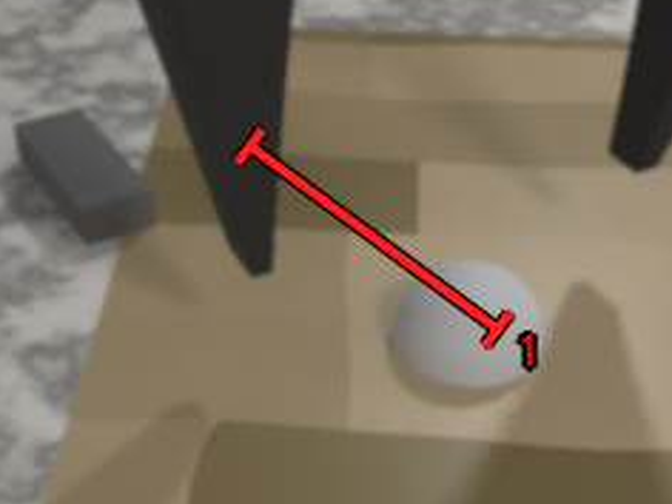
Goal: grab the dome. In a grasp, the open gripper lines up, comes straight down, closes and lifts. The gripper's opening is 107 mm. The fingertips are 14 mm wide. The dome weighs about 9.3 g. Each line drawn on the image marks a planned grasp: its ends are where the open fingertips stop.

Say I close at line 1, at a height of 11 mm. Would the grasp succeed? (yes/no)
no
